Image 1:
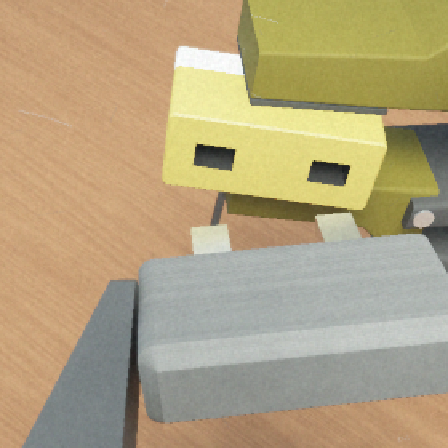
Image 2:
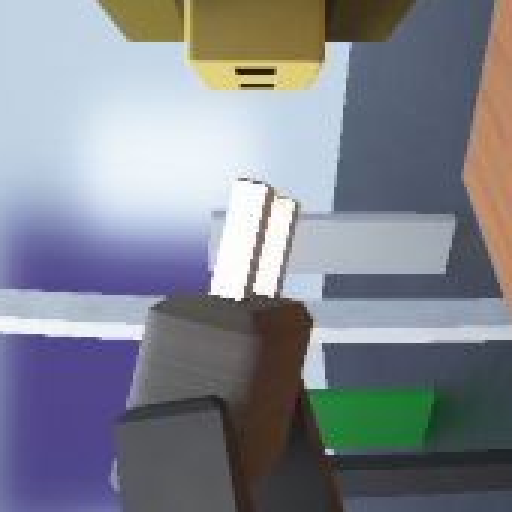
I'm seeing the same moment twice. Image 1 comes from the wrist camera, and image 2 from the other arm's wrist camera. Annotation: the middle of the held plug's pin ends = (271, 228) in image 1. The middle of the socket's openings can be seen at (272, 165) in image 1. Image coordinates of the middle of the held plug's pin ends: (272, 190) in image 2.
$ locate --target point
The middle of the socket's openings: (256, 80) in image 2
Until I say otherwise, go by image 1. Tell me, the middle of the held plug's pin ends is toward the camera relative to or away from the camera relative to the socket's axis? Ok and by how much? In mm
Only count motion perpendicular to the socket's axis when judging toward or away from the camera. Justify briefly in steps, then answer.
Image 1: leading end at (271, 228), socket at (272, 165)
Image 2: leading end at (272, 190), socket at (256, 80)
Let g be the gap along the axis, d the offset away from image 1's camera, and s the offset to the right in image 1
s ≈ -0.4 mm
In image 1 it looks 11.0 mm out along the axis: 0.61 g + 0.79 d = 11.0
In image 2 it looks 15.1 mm out along the axis: 1.0 g - 0.02 d - 0.09 s = 15.1
Solving: g = 15.1 mm, d = 2.3 mm
So: 2.3 mm away

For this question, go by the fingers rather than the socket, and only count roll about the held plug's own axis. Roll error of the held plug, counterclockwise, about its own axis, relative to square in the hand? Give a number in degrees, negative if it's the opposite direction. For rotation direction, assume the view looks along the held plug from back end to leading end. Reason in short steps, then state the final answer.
Across its leading end, its midline runs from (191, 236) to (349, 220)
Square in the fingers, that would run from (191, 232) to (349, 224)
So it's rolled about 3° counterclockwise
So: 3

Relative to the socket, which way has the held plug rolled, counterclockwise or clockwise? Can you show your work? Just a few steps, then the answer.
Across its leading end, its midline runs from (191, 236) to (349, 220)
Matched to the socket, that would run from (191, 221) to (347, 234)
So it's rolled about 12° counterclockwise
So: Counterclockwise

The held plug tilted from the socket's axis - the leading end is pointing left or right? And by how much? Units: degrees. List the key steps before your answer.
Leading end at (271, 228)
30 mm back along its center line: (298, 331)
If it were straight, that would be at (273, 361)
The difference has a component of 25.2 px right
At about 6.7 px/mm, that's 25.2 / 6.7 = 3.8 mm
Its back end leans asin(3.8 / 30) = 7° that way, so its leading end points left
So: 7° left

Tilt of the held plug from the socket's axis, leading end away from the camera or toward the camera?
Away

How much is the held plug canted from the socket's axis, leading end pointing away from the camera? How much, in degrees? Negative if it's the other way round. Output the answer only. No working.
12
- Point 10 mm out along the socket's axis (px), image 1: (272, 199)
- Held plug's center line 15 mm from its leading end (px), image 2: (248, 296)
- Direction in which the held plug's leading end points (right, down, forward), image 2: [0.22, -0.96, 0.17]
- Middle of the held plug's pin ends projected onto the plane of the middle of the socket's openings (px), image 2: (272, 80)
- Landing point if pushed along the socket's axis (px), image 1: (270, 174)

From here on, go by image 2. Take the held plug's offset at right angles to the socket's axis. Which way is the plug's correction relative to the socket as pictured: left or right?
Left

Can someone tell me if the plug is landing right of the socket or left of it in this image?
It's landing right of it.
